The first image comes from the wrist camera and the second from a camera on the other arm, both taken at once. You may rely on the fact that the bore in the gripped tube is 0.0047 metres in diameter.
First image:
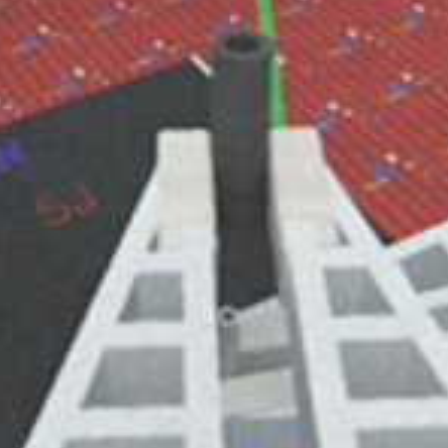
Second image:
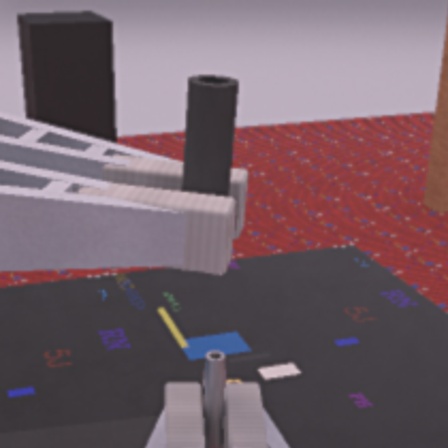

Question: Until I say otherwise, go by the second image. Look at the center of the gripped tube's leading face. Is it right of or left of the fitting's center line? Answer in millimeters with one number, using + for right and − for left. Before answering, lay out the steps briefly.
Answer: Leading end at (201, 244), fitting at (215, 355)
Gap along the axis ≈ 21.4 mm
Pushed straight on, it lands at (199, 356)
Its miss has a component of 16.0 px left
Scale that way ≈ 5.68 px/mm
Offset = 16.0 / 5.68 = 2.8 mm
=> -2.8

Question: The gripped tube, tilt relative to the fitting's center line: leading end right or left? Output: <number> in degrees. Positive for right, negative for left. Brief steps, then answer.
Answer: Leading end at (201, 244)
20 mm back along its center line: (210, 124)
If it were straight, that would be at (204, 124)
The difference has a component of 6.5 px right
At about 6.58 px/mm, that's 6.5 / 6.58 = 1.0 mm
Its back end leans asin(1.0 / 20) = 3° that way, so its leading end points left
=> -3

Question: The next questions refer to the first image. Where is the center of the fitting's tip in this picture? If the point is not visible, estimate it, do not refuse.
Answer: (227, 316)

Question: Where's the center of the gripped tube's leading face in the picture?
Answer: (239, 215)

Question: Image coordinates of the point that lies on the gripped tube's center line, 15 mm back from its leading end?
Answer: (241, 122)

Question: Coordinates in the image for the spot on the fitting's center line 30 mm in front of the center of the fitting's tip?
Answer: (235, 152)

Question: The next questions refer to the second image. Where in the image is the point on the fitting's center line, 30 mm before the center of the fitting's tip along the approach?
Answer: (220, 195)

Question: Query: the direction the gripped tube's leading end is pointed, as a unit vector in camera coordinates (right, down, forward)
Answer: [-0.05, 0.89, 0.46]

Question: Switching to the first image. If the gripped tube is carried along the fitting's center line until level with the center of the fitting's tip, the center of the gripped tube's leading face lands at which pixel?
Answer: (234, 330)

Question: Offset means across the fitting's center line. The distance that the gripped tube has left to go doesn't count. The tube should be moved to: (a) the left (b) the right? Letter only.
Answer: a

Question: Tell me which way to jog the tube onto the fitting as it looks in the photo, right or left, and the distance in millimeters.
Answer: Left, 1.0 millimeters
